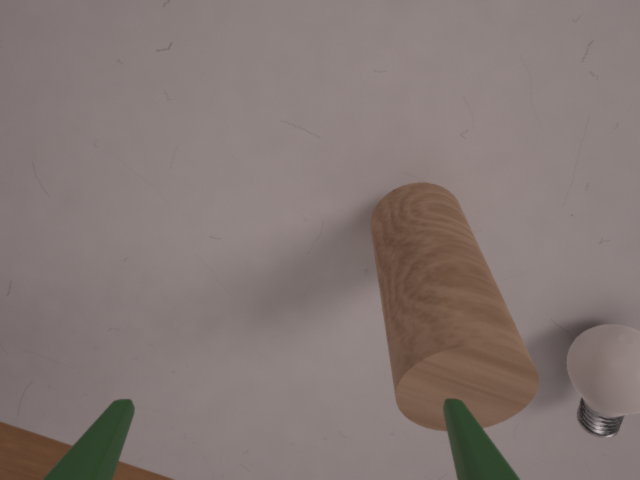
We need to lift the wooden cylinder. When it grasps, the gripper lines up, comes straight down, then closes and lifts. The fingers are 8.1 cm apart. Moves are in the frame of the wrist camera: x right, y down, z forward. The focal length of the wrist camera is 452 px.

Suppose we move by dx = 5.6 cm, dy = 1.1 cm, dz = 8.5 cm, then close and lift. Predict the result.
It slips out as the fingers close.
